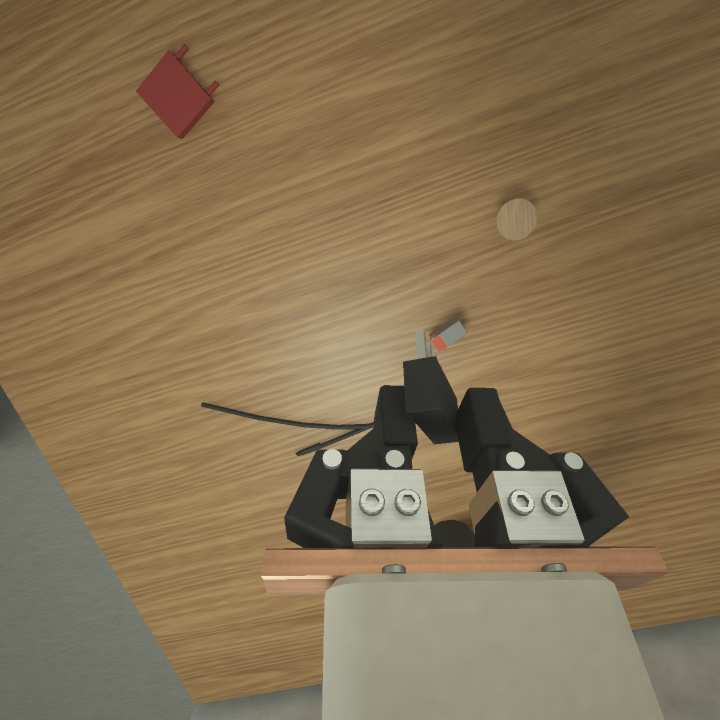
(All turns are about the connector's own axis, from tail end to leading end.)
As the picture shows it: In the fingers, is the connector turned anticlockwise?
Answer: yes
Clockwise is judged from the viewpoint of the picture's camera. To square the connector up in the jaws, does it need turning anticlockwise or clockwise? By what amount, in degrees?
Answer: 26.1 degrees clockwise
